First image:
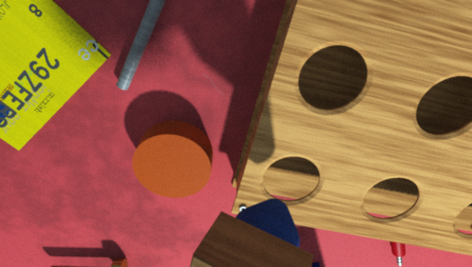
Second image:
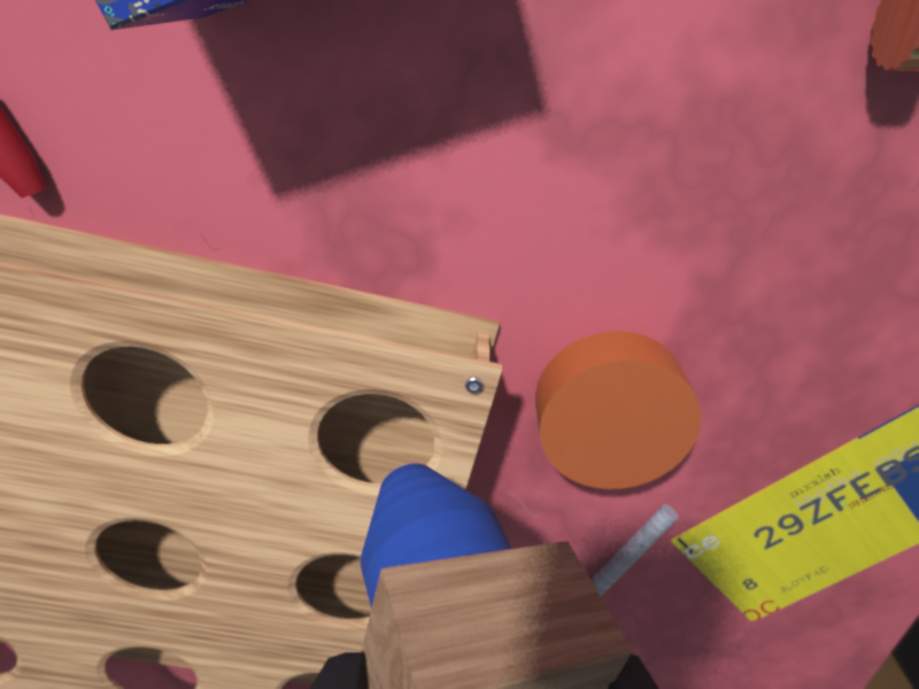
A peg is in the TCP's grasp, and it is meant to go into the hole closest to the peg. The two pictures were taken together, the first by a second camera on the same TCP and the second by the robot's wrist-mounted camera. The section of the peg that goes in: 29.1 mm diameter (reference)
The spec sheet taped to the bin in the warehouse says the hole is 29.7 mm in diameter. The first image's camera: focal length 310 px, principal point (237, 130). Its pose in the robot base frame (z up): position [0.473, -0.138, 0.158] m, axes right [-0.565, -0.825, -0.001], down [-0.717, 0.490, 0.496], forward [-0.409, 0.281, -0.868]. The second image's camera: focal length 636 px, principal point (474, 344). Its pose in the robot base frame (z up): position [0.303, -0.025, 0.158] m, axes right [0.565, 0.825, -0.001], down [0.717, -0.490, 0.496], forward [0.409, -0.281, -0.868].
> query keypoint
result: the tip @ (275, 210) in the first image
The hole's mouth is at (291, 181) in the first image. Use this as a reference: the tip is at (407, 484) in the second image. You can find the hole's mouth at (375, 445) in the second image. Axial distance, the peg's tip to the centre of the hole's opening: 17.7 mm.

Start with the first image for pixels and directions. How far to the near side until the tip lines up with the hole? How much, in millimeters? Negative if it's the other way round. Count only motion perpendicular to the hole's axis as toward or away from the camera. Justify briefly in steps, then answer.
The first image: tip at (275, 210), hole at (291, 181)
The second image: tip at (407, 484), hole at (375, 445)
Let g be the gap along the axis, d the offset away from the first image's camera, and s the offset to the right in the first image
s ≈ -10.4 mm
In the first image it looks 11.6 mm out along the axis: 0.64 g + 0.76 d + 0.04 s = 11.6
In the second image it looks 7.2 mm out along the axis: 0.64 g - 0.69 d + 0.34 s = 7.2
Solving: g = 17.7 mm, d = 0.9 mm
So: +0.9
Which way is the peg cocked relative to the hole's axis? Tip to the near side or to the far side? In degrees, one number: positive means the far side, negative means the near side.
+10
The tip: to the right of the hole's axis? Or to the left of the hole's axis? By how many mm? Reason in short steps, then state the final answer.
Tip at (275, 210), hole at (291, 181)
Gap along the axis ≈ 17.7 mm
Pushed straight in, it lands at (272, 185)
Its miss has a component of 20.1 px left
Scale that way ≈ 1.93 px/mm
Offset = 20.1 / 1.93 = 10.4 mm
So: 10.4 mm left
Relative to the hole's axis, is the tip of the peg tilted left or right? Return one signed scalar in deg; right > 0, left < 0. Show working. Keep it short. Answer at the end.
Tip at (275, 210)
30 mm back along its center line: (256, 255)
If it were straight, that would be at (283, 265)
The difference has a component of 24.7 px left
At about 2.56 px/mm, that's 24.7 / 2.56 = 9.6 mm
Its back end leans asin(9.6 / 30) = 19° that way, so its tip points right
So: +19
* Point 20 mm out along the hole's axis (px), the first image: (298, 208)
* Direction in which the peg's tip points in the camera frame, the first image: [0.35, -0.38, 0.86]
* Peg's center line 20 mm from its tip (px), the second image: (434, 555)
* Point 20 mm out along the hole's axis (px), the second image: (363, 501)
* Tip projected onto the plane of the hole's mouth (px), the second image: (414, 435)
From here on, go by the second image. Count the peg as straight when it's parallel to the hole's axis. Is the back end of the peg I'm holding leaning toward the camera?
No.
